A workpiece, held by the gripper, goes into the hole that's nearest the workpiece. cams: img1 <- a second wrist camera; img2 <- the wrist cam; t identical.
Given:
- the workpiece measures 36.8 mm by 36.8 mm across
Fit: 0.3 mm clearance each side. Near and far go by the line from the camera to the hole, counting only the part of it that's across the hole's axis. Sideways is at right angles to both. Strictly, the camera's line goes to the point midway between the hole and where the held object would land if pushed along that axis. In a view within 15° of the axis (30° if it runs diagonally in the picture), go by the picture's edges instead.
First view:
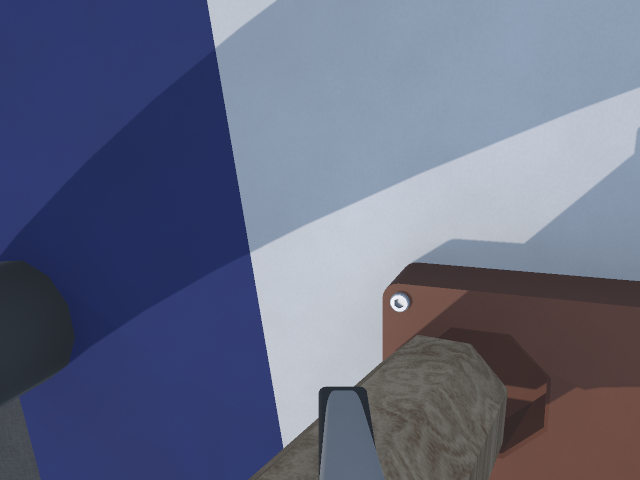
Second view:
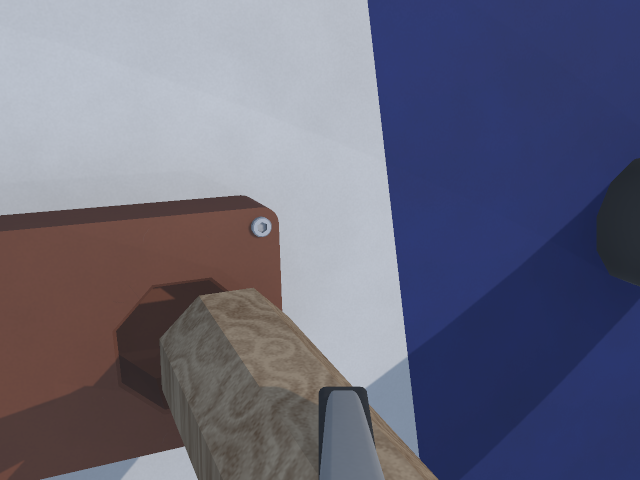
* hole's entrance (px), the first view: [477, 393]
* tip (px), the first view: [438, 401]
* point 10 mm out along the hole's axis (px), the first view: [472, 410]
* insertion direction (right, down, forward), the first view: [0.37, -0.23, 0.90]
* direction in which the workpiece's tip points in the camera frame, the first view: [0.43, -0.12, 0.89]
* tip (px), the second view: [227, 351]
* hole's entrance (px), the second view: [187, 346]
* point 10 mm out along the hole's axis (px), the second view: [193, 360]
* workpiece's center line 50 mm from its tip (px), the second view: [299, 464]
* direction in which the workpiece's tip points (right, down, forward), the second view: [-0.43, -0.31, 0.85]
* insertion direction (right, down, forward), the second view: [-0.37, -0.21, 0.90]
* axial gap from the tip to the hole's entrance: 8 mm
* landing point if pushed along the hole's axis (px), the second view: [220, 341]
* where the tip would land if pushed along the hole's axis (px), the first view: [444, 388]
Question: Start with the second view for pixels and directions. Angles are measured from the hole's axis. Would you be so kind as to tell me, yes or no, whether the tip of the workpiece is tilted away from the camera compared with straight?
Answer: No
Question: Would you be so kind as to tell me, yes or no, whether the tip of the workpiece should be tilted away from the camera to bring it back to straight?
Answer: Yes
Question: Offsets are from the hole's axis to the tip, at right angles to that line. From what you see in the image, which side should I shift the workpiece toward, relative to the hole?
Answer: The left
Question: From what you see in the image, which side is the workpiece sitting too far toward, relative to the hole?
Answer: The right
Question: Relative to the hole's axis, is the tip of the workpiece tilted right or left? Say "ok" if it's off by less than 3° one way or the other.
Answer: ok
